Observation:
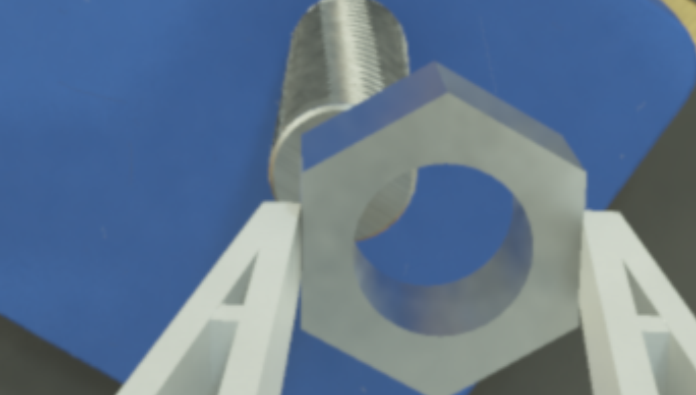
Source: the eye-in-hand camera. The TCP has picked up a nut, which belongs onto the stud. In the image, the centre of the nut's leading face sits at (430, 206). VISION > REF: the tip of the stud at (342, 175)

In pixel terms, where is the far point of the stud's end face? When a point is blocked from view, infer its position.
(344, 240)
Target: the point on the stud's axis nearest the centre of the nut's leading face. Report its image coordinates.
(341, 207)
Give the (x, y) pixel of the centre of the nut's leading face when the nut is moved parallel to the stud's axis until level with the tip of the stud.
(427, 174)
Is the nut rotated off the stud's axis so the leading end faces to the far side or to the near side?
Far side
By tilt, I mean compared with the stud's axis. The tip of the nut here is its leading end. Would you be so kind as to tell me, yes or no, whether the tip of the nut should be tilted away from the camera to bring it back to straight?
No
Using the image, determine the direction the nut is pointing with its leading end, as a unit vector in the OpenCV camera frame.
[-0.10, -0.25, 0.96]
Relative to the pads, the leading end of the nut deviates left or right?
Left
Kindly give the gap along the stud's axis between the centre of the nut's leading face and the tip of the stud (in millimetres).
11.9
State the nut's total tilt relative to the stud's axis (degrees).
4.4
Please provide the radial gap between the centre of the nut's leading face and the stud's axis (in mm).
11.0
